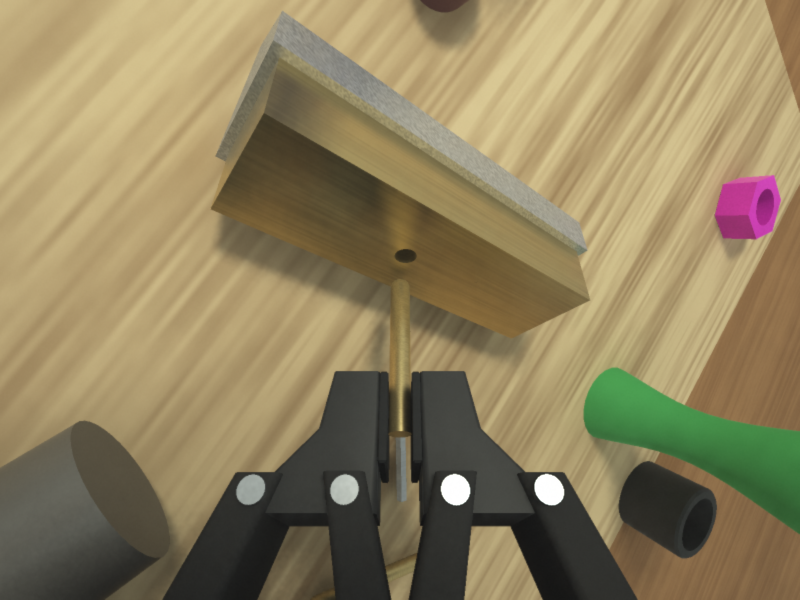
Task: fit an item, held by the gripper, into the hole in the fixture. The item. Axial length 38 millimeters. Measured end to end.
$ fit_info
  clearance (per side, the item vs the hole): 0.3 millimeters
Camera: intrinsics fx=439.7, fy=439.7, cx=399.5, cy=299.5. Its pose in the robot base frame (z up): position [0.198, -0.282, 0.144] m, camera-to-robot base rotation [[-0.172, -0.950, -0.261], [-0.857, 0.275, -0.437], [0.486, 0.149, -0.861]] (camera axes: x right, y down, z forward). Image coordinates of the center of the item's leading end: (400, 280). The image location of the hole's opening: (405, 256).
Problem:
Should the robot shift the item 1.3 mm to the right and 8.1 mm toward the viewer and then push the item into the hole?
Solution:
Yes. It's already straight, so go ahead.

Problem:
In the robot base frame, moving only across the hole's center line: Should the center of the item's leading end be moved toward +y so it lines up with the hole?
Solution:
Yes

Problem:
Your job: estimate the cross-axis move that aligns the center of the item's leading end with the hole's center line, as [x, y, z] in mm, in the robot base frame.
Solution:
[5.7, 0.7, 5.8]

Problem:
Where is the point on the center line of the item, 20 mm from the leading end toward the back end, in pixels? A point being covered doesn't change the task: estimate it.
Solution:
(400, 354)

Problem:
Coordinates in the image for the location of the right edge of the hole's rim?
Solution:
(416, 256)

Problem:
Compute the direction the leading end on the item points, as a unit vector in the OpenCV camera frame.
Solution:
[0.00, -0.84, 0.55]

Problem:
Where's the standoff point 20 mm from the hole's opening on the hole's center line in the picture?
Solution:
(406, 331)

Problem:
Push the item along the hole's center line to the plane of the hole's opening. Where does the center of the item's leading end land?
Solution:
(400, 276)

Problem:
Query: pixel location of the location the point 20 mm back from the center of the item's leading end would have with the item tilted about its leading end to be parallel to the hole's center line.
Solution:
(400, 354)
